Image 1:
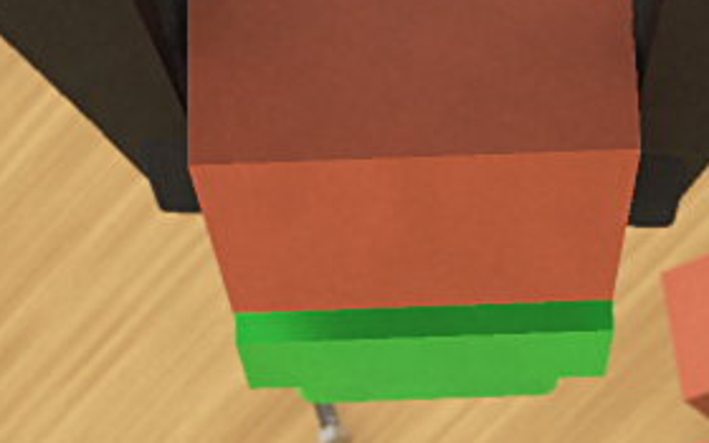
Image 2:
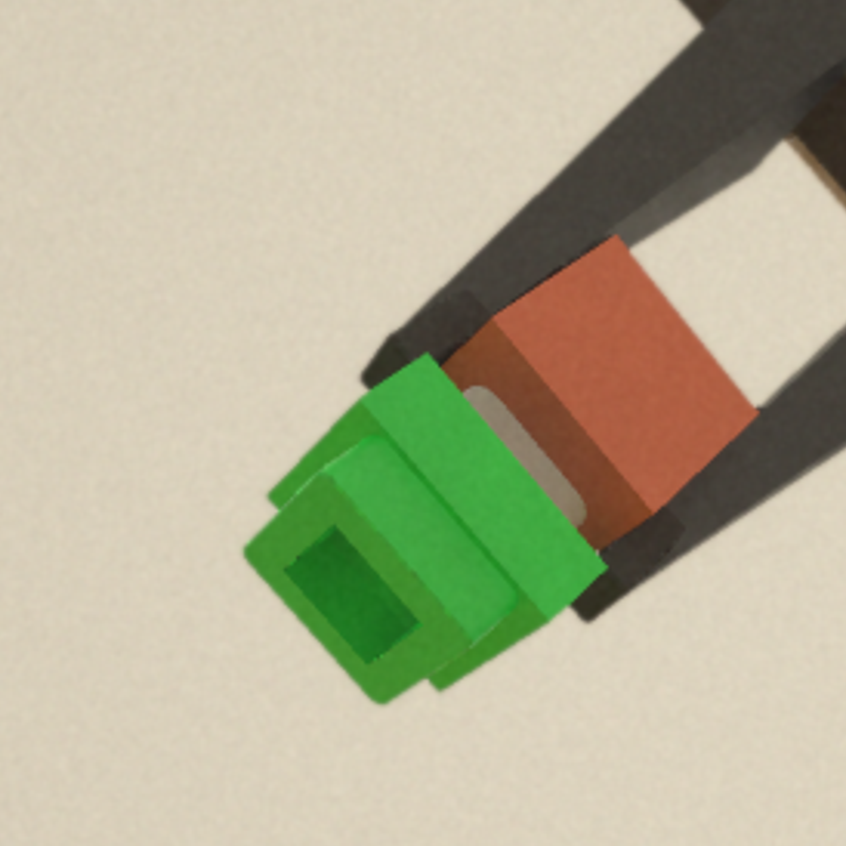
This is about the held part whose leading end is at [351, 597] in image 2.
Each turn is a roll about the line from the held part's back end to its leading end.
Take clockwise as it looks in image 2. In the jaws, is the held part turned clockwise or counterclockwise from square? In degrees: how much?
clockwise, 4°
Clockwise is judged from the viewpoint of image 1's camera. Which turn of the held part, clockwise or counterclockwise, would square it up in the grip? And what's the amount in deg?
clockwise, 4°
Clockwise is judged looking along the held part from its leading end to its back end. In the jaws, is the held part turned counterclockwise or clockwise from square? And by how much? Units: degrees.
clockwise, 4°
